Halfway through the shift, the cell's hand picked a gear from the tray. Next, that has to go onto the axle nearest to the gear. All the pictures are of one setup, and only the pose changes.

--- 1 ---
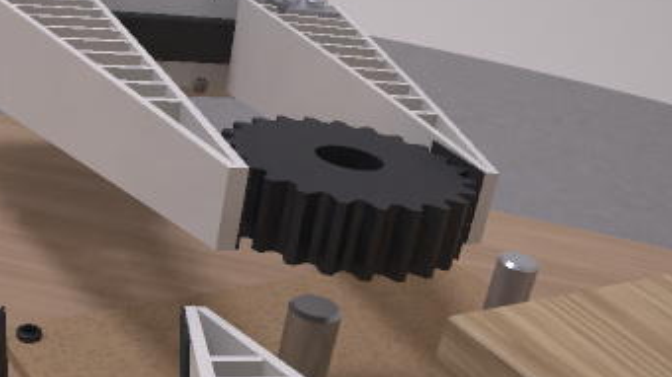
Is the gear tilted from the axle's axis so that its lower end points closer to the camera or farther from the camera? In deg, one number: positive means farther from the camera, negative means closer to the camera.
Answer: 0
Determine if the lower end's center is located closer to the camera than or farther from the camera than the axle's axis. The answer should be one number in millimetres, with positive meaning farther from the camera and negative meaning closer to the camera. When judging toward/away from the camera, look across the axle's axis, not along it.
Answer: 0.0
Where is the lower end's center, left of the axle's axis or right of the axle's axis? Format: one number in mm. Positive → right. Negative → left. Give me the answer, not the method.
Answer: 0.0
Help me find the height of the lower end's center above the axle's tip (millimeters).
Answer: 17.1 mm

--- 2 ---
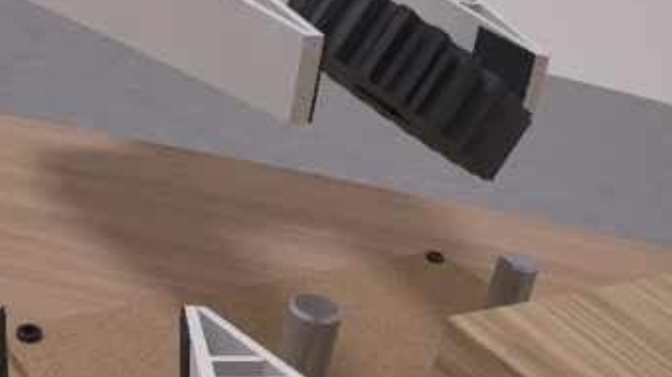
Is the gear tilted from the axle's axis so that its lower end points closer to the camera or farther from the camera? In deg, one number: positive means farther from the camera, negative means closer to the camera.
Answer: -18
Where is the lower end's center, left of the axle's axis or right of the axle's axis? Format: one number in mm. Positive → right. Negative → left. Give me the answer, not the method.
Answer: 3.5
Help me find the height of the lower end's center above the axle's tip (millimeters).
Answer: 39.8 mm

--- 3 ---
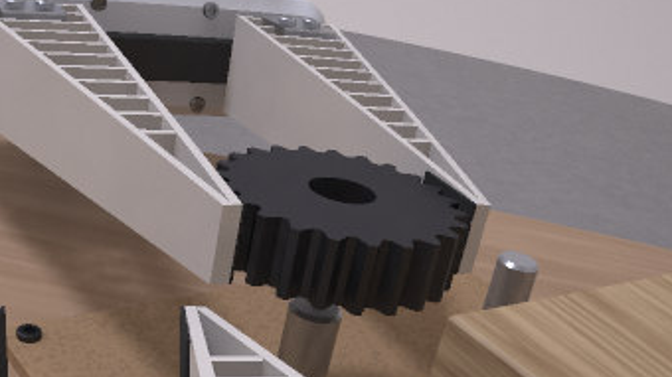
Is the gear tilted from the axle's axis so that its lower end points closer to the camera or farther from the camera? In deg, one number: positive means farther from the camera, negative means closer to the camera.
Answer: 0
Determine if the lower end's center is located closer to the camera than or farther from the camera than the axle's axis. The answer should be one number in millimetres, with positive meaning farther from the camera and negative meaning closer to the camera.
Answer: 0.0
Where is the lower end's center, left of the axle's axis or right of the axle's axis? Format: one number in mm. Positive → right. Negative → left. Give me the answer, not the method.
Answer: 0.0
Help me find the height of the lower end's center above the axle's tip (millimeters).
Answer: 11.0 mm

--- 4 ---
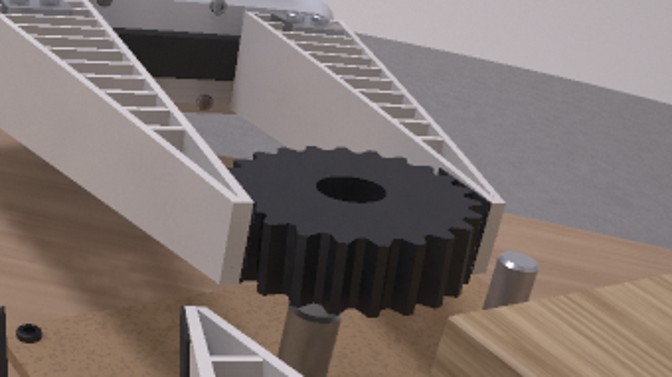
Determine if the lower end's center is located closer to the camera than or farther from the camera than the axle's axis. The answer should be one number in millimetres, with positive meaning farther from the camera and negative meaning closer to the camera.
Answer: -3.2
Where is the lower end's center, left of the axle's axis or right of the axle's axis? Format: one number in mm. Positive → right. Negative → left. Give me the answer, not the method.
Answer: 2.6
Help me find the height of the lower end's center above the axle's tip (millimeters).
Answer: 12.8 mm
